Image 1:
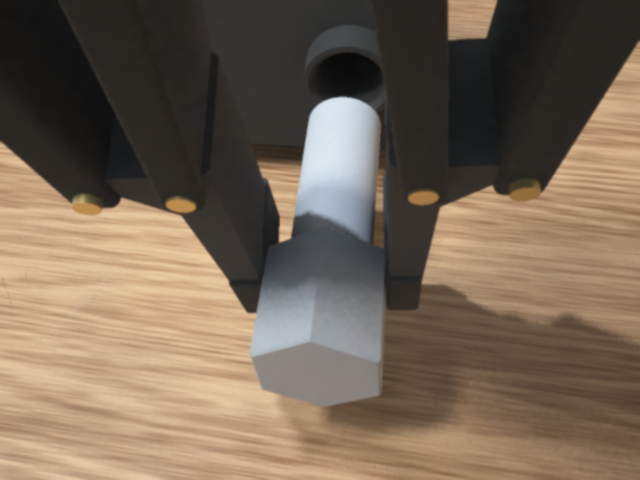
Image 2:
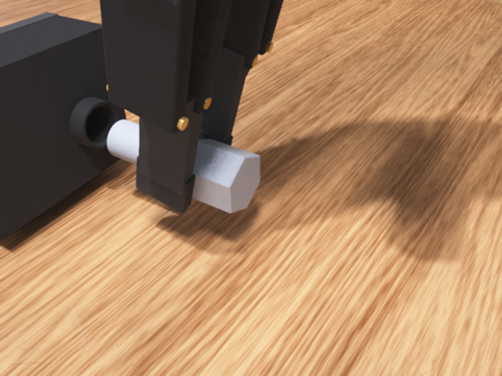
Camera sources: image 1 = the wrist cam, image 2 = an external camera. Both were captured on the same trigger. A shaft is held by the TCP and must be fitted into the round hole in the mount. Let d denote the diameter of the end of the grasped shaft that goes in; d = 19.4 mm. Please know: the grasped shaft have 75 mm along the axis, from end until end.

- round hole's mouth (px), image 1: (348, 85)
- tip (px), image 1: (344, 125)
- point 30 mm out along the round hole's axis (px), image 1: (339, 161)
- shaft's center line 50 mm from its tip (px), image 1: (328, 277)
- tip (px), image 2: (121, 138)
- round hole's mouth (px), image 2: (102, 125)
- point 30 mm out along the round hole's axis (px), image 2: (146, 140)
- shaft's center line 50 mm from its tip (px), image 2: (200, 167)
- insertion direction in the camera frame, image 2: [-0.85, -0.30, 0.42]
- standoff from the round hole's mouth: 12.2 mm
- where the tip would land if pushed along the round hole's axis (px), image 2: (104, 132)
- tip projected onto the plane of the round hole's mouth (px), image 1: (347, 96)
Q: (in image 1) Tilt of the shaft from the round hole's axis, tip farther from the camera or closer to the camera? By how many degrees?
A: closer, 1°
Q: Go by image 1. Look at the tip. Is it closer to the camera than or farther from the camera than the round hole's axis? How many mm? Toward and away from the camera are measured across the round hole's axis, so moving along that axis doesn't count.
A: farther, 3.9 mm
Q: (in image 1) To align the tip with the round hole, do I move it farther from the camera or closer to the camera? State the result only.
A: closer
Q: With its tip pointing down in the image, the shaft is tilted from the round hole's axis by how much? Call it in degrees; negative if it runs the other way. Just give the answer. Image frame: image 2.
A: -1
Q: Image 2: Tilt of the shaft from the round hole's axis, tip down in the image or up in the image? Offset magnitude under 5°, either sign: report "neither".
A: neither
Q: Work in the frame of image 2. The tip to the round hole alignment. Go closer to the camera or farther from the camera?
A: closer
